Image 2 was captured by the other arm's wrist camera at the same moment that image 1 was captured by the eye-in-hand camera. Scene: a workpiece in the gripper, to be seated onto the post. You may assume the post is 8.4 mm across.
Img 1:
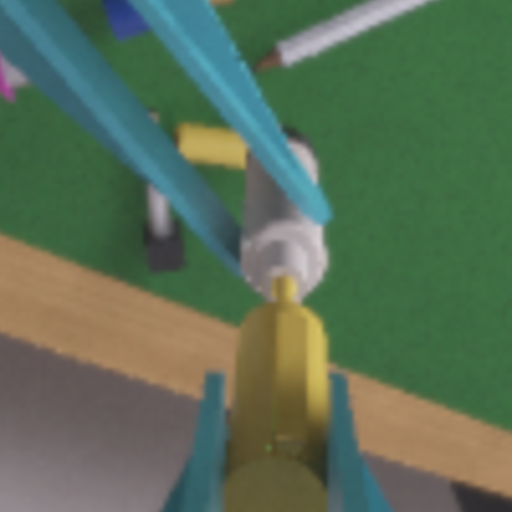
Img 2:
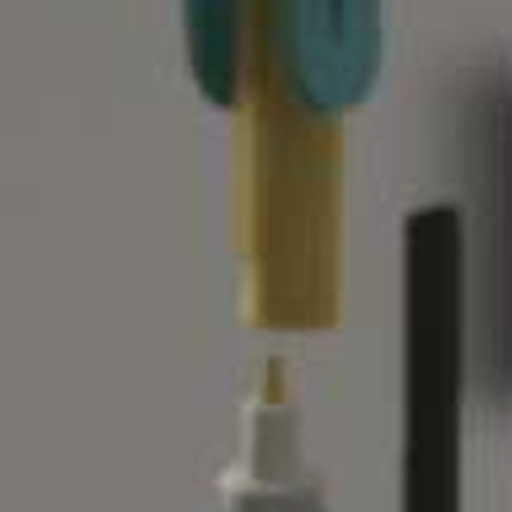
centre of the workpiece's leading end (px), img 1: (281, 338)
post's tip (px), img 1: (283, 304)
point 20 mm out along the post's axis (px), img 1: (284, 362)
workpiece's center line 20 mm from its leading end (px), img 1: (278, 399)
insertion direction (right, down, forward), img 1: [0.01, -0.38, 0.92]
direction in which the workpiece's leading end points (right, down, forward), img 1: [0.03, -0.38, 0.93]
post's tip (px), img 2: (273, 353)
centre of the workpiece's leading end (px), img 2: (293, 321)
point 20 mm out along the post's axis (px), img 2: (273, 205)
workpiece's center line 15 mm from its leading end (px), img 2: (295, 212)
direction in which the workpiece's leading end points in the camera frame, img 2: [-0.02, 0.95, 0.30]
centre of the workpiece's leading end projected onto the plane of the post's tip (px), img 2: (293, 348)
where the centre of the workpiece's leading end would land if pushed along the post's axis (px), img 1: (281, 328)
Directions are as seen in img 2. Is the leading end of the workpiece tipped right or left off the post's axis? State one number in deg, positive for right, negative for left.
-0.9
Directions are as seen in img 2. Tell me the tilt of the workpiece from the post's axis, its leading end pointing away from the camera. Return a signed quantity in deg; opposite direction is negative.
1.1
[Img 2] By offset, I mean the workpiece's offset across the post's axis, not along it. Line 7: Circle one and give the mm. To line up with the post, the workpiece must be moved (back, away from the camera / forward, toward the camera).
Forward, toward the camera, 3.1 mm
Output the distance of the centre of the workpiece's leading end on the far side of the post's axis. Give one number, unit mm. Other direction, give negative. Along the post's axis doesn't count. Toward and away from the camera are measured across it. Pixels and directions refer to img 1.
4.1
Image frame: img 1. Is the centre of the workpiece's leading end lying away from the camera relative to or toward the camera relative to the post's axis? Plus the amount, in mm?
4.1 mm away
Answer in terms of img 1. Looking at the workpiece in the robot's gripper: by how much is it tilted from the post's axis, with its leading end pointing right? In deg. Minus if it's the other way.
1.4
